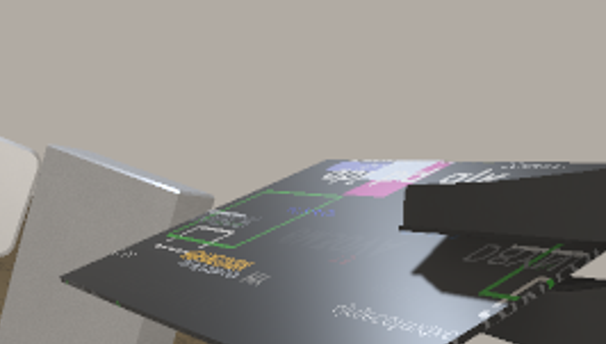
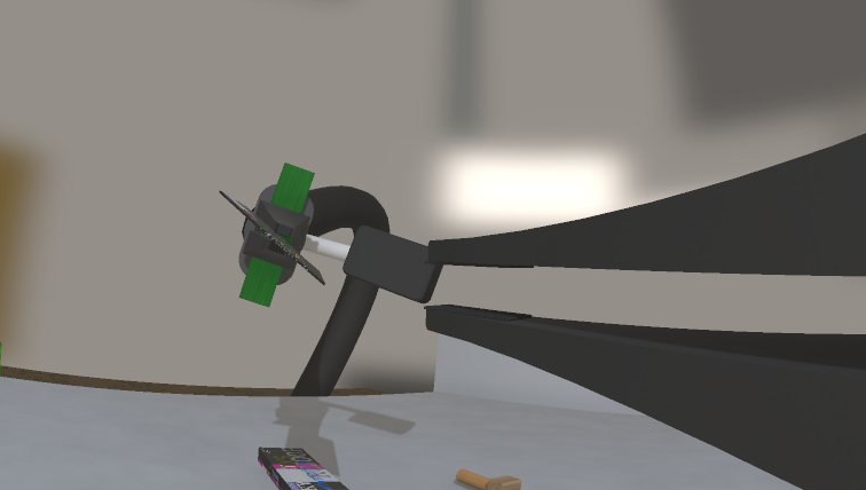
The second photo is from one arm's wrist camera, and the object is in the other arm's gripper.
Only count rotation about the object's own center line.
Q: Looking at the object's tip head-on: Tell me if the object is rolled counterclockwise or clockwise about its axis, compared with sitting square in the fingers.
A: Clockwise
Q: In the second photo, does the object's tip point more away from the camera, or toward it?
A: Toward
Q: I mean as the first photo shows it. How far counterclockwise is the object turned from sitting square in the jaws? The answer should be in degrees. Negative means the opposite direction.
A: 22
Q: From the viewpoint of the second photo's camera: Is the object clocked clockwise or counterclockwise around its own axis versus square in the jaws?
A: Clockwise
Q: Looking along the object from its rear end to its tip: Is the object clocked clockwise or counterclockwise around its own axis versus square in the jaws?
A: Counterclockwise
